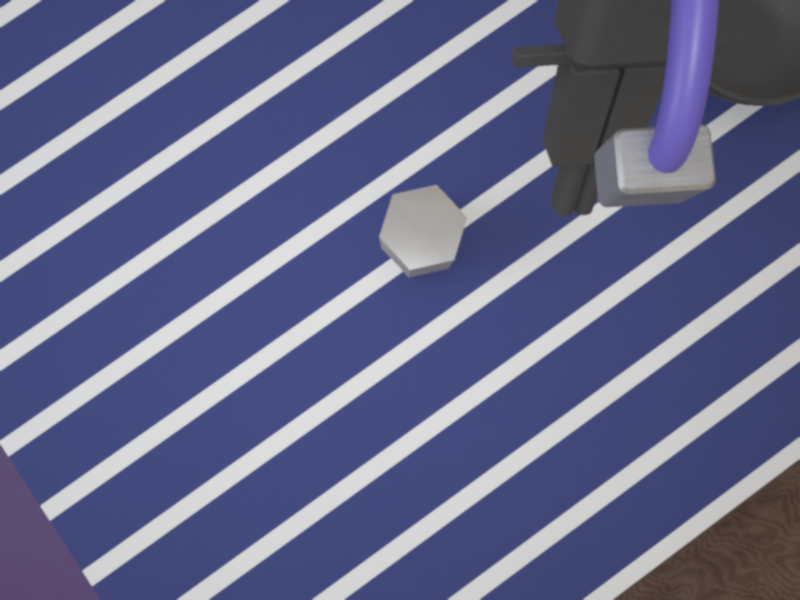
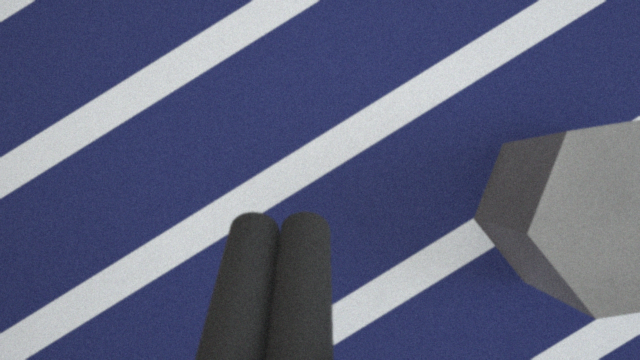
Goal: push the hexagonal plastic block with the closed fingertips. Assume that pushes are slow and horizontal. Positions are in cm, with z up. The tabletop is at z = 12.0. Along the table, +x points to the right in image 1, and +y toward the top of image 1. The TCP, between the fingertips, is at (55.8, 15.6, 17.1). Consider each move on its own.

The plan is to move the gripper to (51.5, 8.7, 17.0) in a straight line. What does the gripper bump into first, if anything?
Nothing

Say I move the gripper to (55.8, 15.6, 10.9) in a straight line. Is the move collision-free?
No.

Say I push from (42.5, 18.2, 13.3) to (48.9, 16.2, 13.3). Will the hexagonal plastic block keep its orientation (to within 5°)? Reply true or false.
false
